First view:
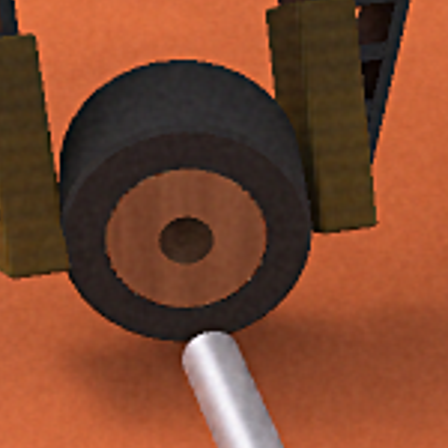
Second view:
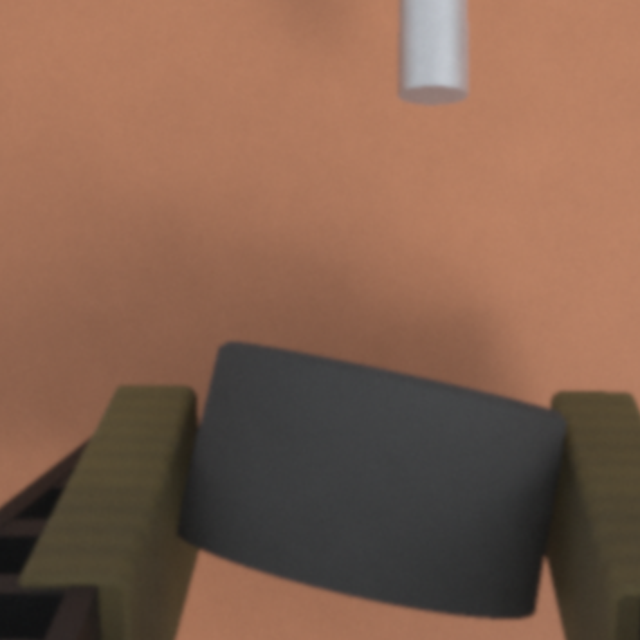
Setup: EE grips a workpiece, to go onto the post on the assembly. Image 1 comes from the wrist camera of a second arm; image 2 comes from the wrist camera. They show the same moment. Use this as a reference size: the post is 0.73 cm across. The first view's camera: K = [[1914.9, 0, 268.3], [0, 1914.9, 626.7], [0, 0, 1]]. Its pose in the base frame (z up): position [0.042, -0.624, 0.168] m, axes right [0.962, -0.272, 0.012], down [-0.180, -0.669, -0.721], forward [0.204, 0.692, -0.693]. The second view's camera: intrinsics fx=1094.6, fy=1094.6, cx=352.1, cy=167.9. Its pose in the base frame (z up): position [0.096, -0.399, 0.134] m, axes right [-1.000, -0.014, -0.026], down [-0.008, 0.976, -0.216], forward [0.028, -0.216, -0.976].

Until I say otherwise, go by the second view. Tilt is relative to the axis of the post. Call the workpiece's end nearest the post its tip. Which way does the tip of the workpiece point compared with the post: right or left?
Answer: Right
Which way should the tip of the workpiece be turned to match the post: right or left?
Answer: Left
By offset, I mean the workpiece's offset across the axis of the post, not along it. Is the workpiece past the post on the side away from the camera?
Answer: Yes
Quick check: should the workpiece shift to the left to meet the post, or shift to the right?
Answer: It should shift to the right.
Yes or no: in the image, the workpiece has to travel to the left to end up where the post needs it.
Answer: No
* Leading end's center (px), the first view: (186, 240)
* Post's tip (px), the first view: (210, 356)
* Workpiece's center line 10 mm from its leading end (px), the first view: (183, 202)
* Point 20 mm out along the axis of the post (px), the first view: (172, 270)
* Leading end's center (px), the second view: (392, 377)
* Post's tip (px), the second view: (432, 95)
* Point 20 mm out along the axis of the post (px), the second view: (433, 287)
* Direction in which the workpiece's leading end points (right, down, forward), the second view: [0.21, -0.96, 0.21]
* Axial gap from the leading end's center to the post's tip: 28.8 mm
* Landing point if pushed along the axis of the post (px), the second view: (393, 99)
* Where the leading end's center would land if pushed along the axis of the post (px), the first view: (241, 360)
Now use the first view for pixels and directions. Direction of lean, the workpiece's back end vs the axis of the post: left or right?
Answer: Right
